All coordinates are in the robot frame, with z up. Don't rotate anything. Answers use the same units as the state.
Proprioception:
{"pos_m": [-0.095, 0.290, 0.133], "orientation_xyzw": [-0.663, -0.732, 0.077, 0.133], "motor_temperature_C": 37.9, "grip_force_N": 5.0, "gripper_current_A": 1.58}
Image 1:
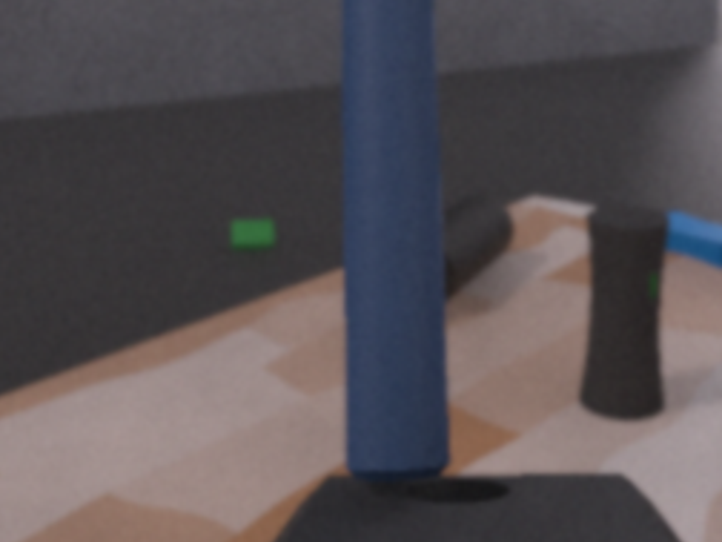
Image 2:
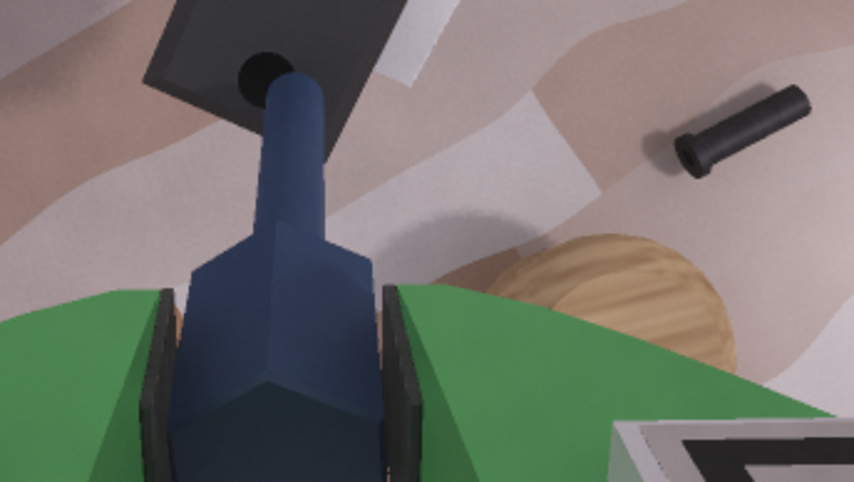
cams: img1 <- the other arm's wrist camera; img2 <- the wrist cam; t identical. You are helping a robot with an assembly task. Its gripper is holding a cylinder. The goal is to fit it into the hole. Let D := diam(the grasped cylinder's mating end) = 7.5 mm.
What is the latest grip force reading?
5.0 N
